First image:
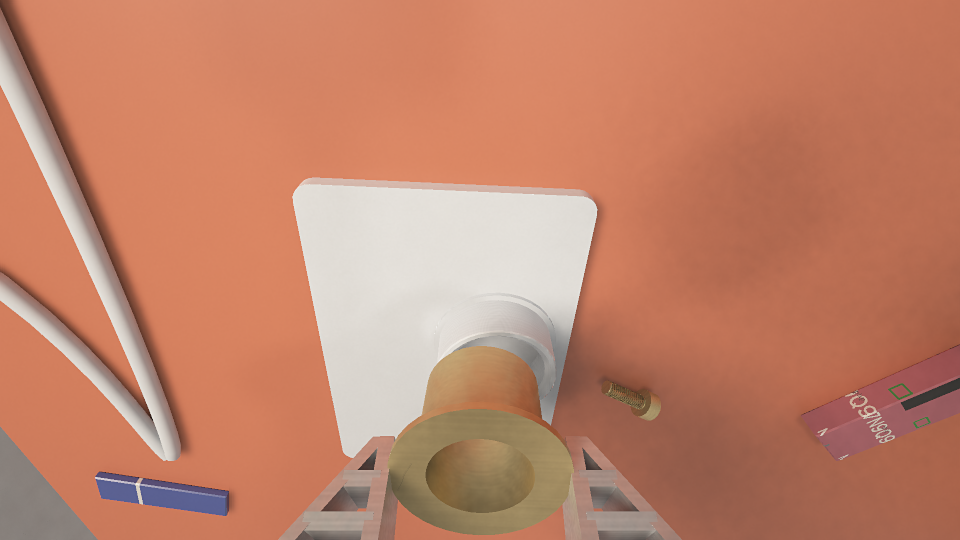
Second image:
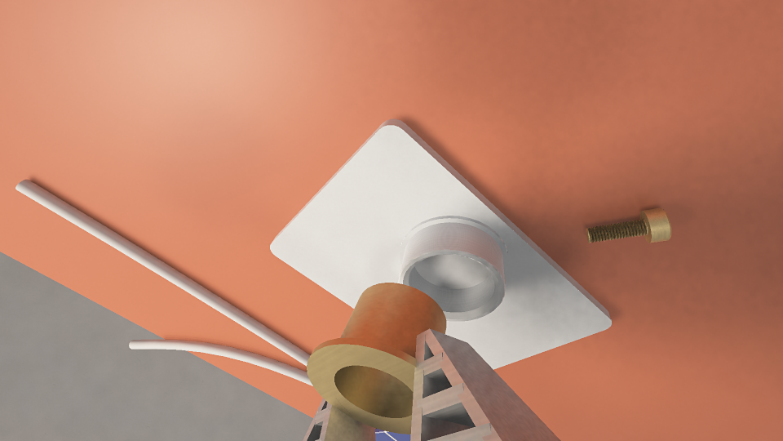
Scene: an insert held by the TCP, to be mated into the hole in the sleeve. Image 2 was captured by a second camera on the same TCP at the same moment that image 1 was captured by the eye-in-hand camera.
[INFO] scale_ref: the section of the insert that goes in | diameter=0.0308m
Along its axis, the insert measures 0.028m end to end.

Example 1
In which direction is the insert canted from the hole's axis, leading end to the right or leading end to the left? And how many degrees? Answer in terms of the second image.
right, 6°
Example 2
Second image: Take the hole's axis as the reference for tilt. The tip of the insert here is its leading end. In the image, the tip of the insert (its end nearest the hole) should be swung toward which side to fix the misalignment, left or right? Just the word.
left
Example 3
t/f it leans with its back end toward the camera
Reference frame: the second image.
true
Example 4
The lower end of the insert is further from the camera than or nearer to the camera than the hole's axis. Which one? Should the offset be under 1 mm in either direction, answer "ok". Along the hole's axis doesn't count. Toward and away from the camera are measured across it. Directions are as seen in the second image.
nearer
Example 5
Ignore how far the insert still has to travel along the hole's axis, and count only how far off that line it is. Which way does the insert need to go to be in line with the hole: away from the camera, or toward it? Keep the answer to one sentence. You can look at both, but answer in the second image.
It needs to go away from the camera.
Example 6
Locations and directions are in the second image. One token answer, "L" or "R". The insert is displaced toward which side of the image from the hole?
L
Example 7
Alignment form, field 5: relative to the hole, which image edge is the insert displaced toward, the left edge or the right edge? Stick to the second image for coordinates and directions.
Left edge
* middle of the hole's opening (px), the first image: (496, 376)
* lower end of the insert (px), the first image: (482, 390)
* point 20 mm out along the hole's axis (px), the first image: (498, 427)
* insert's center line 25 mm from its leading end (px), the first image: (480, 467)
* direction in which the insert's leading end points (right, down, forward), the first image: [0.02, -0.46, 0.89]
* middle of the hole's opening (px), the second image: (450, 289)
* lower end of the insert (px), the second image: (401, 316)
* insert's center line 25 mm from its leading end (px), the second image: (378, 383)
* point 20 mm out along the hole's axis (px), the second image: (447, 333)
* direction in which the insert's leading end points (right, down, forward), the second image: [0.28, -0.56, 0.78]
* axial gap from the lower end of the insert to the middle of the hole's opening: 20.2 mm
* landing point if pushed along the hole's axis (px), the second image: (409, 272)
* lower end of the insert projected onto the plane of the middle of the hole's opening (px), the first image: (481, 340)
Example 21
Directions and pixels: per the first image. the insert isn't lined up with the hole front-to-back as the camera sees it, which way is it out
forward, toward the camera
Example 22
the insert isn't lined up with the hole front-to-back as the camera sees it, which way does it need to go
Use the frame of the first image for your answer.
back, away from the camera
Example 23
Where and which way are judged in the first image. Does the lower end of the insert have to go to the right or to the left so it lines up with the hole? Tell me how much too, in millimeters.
right, 4.4 mm
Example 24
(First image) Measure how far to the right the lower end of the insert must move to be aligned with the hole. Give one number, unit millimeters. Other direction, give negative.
+4.4
